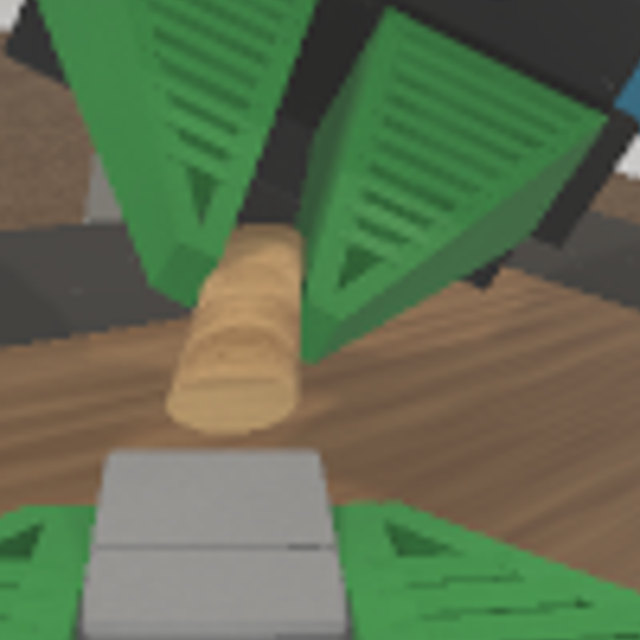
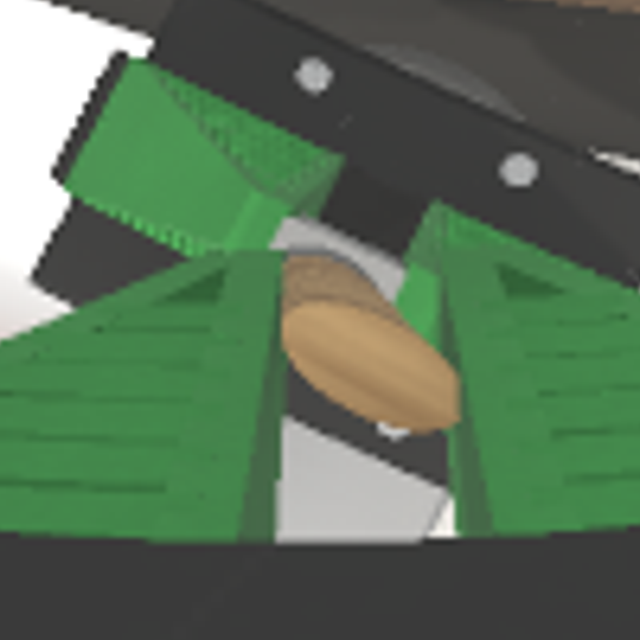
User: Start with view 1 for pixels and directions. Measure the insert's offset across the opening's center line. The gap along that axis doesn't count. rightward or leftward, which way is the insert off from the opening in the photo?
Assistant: rightward
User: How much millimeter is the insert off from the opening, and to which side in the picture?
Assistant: 1.5 mm to the right
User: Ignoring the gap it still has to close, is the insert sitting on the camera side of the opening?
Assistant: No
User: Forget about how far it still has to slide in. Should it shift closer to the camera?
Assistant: Yes
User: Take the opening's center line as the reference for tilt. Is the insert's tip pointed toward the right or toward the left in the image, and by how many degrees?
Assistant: Toward the left, 4°
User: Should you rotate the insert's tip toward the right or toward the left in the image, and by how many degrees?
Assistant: Toward the right, 4°
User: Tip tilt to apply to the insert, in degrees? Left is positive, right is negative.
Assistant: -4°
